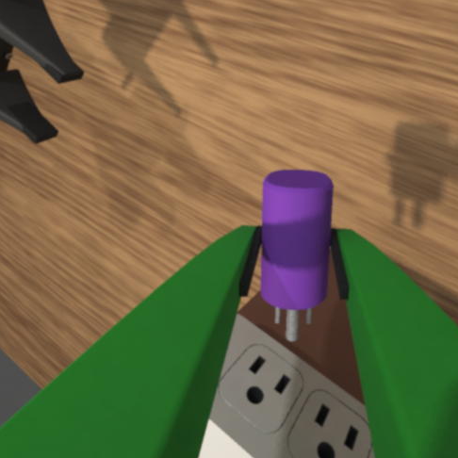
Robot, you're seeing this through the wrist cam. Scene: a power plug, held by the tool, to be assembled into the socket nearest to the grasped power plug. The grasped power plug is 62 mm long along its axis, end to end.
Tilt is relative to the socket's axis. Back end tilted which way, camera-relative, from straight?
Away from the camera.

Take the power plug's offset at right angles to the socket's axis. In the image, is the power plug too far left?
No

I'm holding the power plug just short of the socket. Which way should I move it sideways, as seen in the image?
Left.

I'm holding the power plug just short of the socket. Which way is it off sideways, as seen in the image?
Right.

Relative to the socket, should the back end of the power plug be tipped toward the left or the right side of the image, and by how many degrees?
Toward the right side, 19 degrees

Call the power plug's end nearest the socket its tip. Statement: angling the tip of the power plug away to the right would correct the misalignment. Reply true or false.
false

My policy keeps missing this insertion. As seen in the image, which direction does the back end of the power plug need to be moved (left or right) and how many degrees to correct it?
Right, 19 degrees

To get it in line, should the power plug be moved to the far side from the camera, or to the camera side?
To the camera side, 8.3 mm.

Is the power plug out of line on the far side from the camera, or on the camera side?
On the far side from the camera, 8.3 mm.

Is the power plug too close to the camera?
No.

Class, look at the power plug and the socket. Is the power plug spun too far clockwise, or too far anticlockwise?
anticlockwise

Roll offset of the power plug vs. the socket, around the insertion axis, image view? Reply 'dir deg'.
ccw 25
